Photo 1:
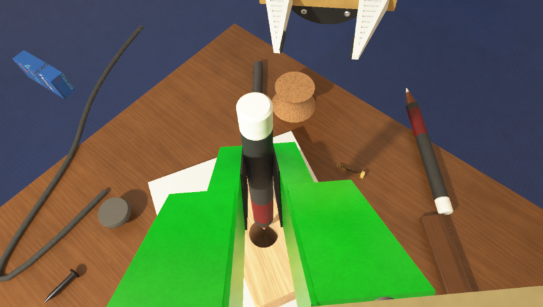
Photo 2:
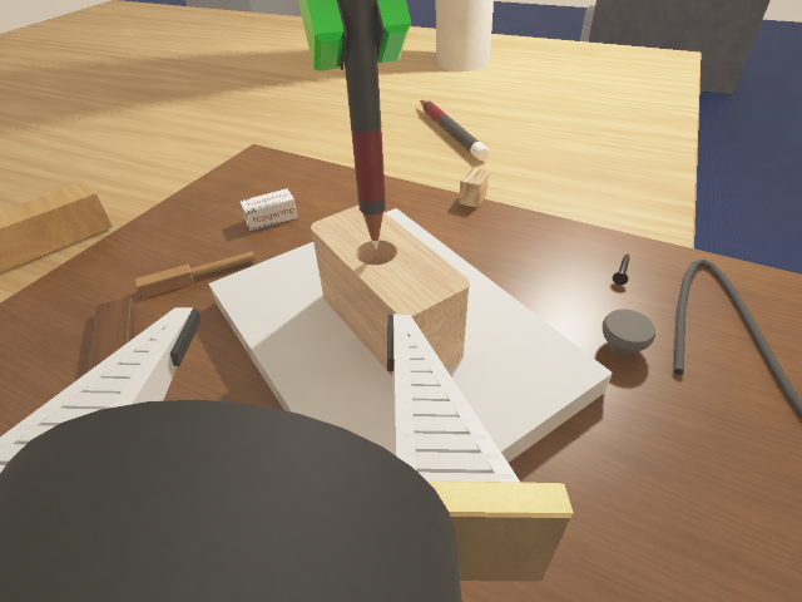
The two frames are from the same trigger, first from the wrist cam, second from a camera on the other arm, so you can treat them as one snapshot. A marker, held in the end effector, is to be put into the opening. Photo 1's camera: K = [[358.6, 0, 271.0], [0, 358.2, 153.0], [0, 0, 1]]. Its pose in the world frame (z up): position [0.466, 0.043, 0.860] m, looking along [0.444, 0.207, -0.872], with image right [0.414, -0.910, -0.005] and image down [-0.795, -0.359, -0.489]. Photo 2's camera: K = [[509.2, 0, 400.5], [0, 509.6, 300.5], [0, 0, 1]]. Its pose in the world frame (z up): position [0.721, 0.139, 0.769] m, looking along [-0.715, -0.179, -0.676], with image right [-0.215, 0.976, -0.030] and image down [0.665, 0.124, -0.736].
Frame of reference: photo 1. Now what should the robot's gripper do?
It's lined up and straight, so slide it straight in.
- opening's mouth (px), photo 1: (263, 233)
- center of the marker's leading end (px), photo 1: (264, 228)
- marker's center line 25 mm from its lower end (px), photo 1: (263, 216)
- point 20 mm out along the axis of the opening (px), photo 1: (263, 223)
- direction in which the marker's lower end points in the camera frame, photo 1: [0.01, 0.48, 0.88]
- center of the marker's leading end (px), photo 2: (375, 248)
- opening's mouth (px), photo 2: (376, 252)
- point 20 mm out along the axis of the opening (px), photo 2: (373, 217)
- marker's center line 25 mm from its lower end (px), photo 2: (372, 203)
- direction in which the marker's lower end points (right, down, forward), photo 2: [0.03, 0.74, 0.67]
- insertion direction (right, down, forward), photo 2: [0.03, 0.74, 0.68]
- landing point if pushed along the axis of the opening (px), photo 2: (376, 255)
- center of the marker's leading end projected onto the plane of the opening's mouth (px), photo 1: (264, 230)
